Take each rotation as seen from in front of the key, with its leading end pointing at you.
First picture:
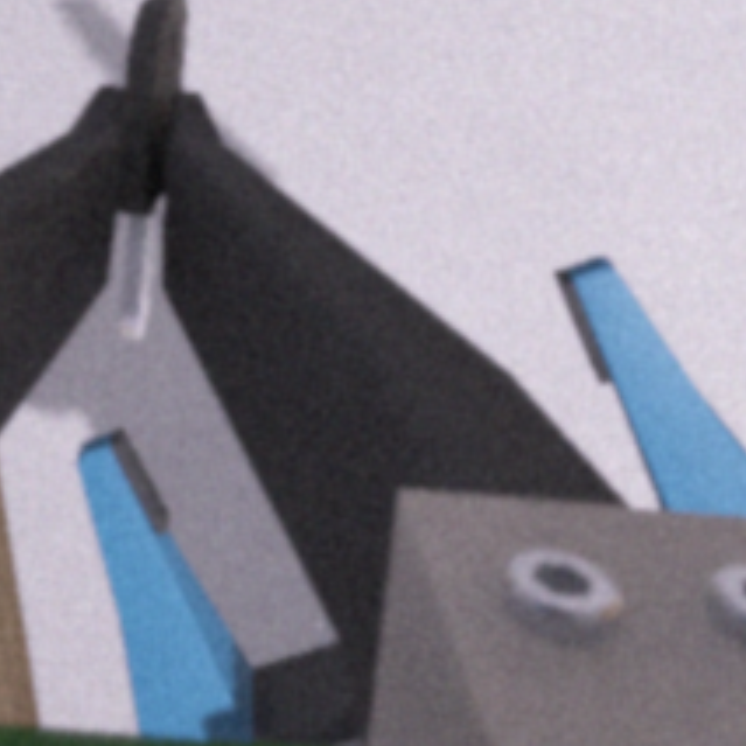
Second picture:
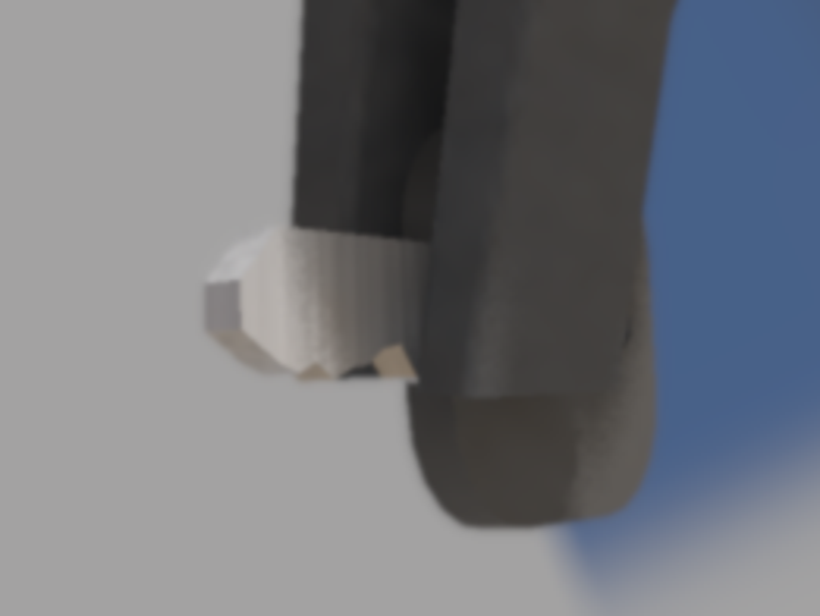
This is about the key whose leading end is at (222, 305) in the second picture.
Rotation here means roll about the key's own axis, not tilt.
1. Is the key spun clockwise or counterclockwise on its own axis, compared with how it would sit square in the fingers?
Counterclockwise
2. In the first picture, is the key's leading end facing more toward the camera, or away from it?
Away
